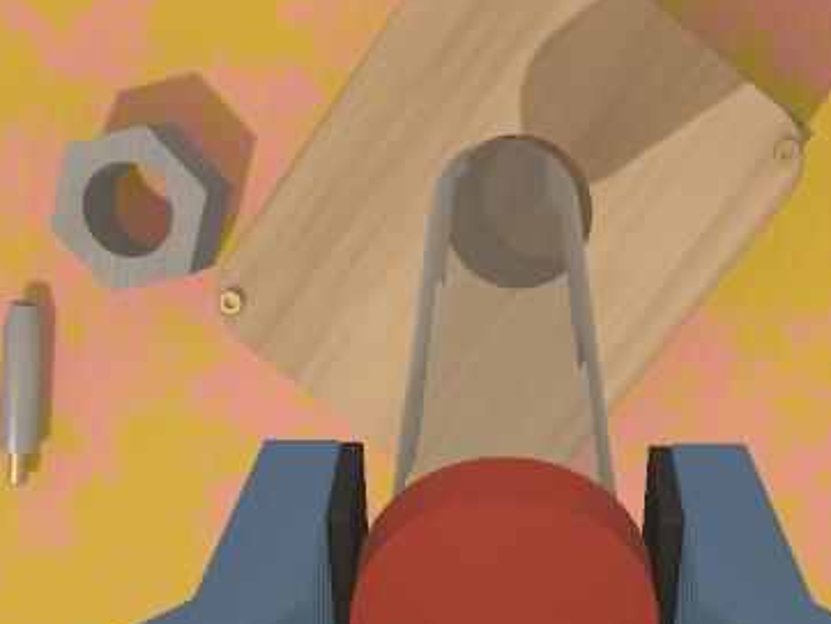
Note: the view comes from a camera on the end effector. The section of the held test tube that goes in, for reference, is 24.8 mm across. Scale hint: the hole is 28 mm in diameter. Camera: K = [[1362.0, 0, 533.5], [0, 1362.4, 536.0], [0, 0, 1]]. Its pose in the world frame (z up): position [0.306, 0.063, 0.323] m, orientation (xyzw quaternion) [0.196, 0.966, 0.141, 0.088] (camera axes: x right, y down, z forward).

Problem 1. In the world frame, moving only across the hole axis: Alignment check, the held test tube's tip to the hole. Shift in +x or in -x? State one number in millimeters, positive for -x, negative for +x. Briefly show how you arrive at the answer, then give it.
Move right ≈ -1.1 mm, along [-0.91, 0.41, 0.00]
Move down in the image ≈ 2.5 mm, along [0.41, 0.91, 0.00]
x: -1.1 × -0.91 + 2.5 × 0.41 = 2.0 mm
=> -2.0
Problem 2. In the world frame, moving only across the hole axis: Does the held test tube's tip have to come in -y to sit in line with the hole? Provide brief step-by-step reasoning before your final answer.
Move right ≈ -1.1 mm, along [-0.91, 0.41, 0.00]
Move down in the image ≈ 2.5 mm, along [0.41, 0.91, 0.00]
y: -1.1 × 0.41 + 2.5 × 0.91 = 1.8 mm
=> no
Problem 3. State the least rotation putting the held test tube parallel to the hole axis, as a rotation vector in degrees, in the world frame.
[17, 1, 0]
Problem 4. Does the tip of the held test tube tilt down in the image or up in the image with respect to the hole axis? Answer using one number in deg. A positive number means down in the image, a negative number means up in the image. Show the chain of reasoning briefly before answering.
Tip at (504, 210)
50 mm back along its center line: (504, 338)
If it were straight, that would be at (453, 240)
The difference has a component of 99.4 px down in the image
At about 7.48 px/mm, that's 99.4 / 7.48 = 13.3 mm
Its back end leans asin(13.3 / 50) = 15° that way, so its tip points up in the image
=> -15
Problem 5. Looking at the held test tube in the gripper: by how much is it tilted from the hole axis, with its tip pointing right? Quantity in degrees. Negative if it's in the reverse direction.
-7
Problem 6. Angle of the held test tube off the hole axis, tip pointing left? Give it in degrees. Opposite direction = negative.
7
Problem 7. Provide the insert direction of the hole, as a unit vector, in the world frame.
[0.00, 0.00, -1.00]
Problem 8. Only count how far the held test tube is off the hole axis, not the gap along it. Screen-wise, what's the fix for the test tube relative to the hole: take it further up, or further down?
Take it further down on the screen.
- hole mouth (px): (517, 213)
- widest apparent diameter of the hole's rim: 155 px
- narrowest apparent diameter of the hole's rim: 149 px
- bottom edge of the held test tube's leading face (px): (505, 272)
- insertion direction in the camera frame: [0.12, -0.31, 0.94]
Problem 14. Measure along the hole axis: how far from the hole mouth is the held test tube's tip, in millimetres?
Unclear from nearly end-on: about 22 to 49 mm. A look from the side would settle it.
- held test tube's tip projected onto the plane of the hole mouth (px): (522, 199)
